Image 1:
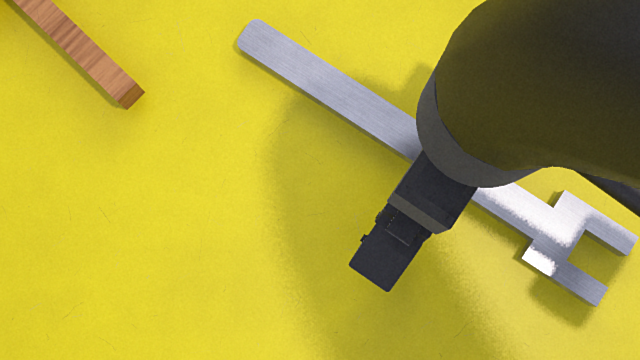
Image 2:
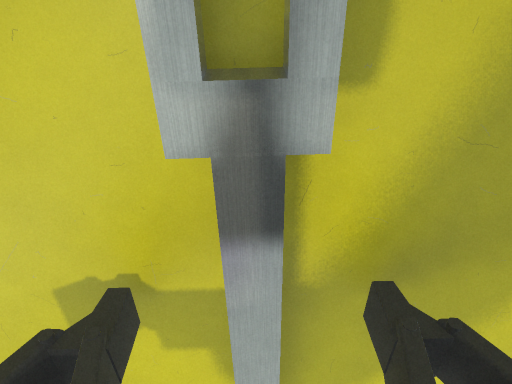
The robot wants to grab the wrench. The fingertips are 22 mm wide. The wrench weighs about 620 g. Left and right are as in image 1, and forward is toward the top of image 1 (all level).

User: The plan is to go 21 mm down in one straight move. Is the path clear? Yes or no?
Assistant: No
